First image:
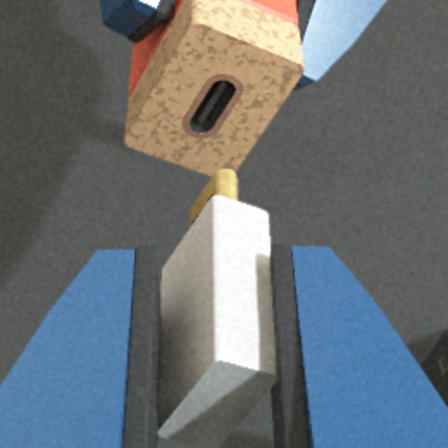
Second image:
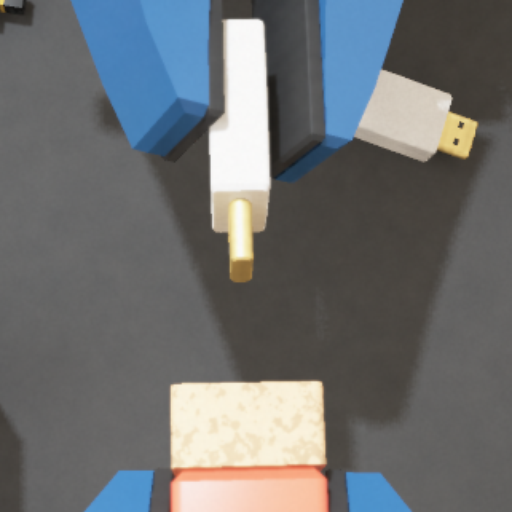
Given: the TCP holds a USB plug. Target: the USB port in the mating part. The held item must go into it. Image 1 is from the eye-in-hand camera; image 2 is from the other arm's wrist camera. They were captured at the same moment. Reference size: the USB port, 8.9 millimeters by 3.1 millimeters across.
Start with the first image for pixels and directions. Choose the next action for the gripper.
It's lined up and straight, so push it straight in.

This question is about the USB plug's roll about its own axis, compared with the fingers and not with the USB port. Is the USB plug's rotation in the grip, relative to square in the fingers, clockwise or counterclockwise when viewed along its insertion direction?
Clockwise

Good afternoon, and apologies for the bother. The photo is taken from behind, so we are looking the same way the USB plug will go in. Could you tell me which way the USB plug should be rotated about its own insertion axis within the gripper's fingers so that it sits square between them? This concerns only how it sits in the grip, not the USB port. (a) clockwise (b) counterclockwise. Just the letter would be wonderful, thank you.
b
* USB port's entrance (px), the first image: x=212, y=106
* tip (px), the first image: x=212, y=193
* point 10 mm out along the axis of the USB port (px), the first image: x=212, y=162
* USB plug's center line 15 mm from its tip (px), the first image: x=214, y=300
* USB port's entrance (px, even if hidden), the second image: x=244, y=402
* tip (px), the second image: x=241, y=271
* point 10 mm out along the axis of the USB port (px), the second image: x=242, y=313
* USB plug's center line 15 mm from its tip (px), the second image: x=238, y=147
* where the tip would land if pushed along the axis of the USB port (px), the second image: x=244, y=402
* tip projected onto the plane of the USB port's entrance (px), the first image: x=211, y=107
